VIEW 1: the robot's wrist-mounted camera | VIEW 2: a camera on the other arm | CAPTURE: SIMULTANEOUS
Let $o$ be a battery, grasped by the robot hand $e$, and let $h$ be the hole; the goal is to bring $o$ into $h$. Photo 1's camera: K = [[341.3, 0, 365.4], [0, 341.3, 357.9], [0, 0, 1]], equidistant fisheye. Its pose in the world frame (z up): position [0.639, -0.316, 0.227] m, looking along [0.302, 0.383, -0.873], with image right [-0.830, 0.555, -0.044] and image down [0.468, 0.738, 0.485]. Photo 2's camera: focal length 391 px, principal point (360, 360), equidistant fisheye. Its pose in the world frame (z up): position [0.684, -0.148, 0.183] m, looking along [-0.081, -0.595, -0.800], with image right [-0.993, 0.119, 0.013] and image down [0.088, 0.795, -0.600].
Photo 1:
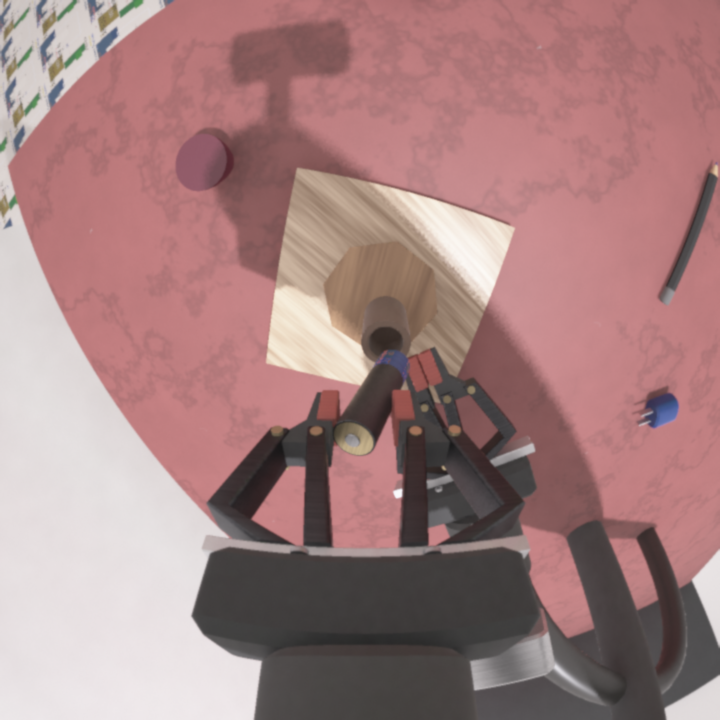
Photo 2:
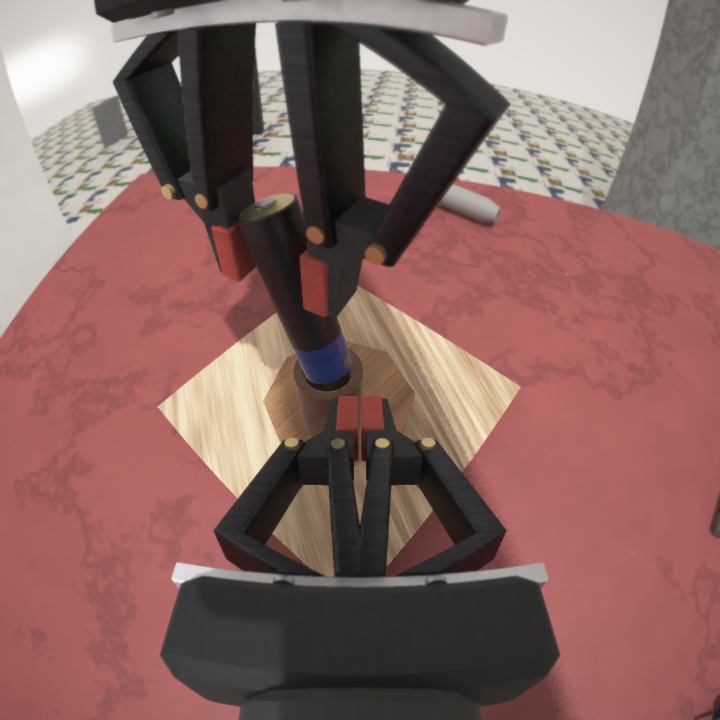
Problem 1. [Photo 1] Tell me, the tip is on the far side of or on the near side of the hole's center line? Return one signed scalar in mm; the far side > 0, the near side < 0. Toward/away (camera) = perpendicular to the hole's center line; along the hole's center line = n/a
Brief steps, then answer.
Photo 1: tip at (393, 364), hole at (385, 343)
Photo 2: tip at (327, 366), hole at (327, 369)
Let g be the gap along the axis, d the offset away from photo 1's camera, and s the offset to the right in photo 1
s ≈ 4.0 mm
In photo 1 it looks 11.6 mm out along the axis: 0.45 g + 0.89 d - 0.02 s = 11.6
In photo 2 it looks 1.1 mm out along the axis: 0.58 g - 0.7 d - 0.41 s = 1.1
Solving: g = 12.8 mm, d = 6.7 mm
Answer: 6.7

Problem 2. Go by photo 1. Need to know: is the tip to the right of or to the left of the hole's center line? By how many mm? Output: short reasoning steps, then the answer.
Tip at (393, 364), hole at (385, 343)
Gap along the axis ≈ 12.8 mm
Pushed straight in, it lands at (393, 353)
Its miss has a component of 6.9 px right
Scale that way ≈ 1.73 px/mm
Offset = 6.9 / 1.73 = 4.0 mm
Answer: 4.0 mm right

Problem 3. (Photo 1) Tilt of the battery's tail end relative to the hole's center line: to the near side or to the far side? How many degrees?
3 degrees to the near side

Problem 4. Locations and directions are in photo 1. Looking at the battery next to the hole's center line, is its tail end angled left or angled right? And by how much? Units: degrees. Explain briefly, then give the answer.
Tip at (393, 364)
50 mm back along its center line: (365, 417)
If it were straight, that would be at (396, 423)
The difference has a component of 31.5 px left
At about 2.34 px/mm, that's 31.5 / 2.34 = 13.5 mm
Its tail end leans asin(13.5 / 50) = 16° that way, so its tip points right
Answer: 16 degrees left
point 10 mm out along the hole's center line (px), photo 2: (326, 354)
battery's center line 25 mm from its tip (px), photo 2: (307, 314)
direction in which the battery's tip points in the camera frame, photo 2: [0.22, 0.70, 0.68]
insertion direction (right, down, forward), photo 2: [-0.01, 0.60, 0.80]
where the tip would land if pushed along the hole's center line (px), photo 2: (329, 385)
